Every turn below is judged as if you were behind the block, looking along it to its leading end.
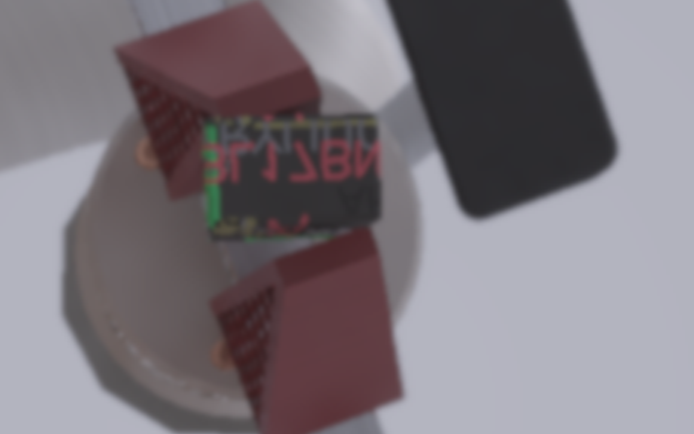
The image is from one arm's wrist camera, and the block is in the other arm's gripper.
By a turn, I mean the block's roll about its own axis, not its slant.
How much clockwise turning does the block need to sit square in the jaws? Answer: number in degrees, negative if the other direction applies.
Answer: +18
